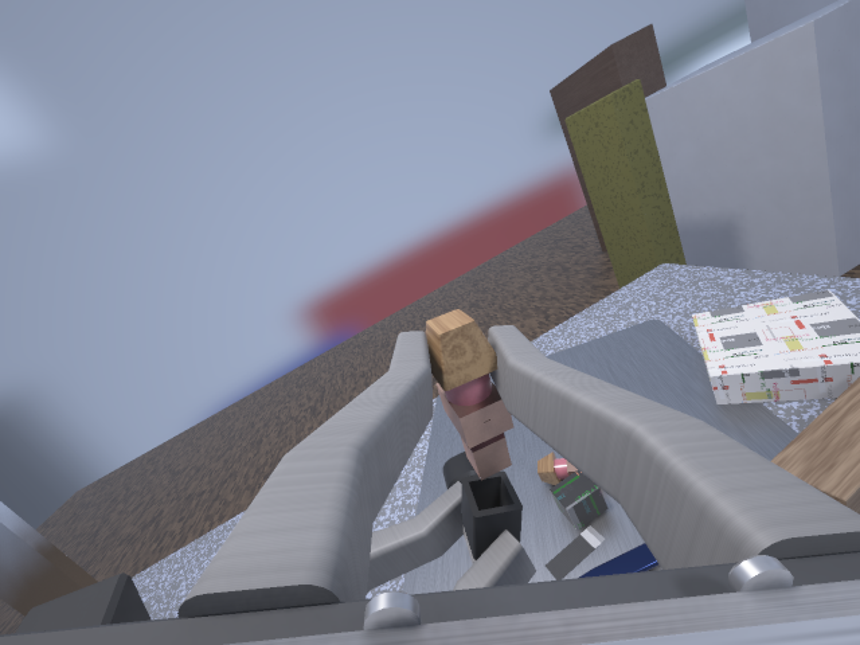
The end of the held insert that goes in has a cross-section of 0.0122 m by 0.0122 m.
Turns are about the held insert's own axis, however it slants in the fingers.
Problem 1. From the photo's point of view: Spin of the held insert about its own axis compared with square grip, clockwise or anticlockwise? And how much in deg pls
Anticlockwise, 14 degrees
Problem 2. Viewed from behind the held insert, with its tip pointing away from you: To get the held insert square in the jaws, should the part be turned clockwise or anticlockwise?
Clockwise
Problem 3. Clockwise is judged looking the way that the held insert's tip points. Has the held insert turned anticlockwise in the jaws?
Yes
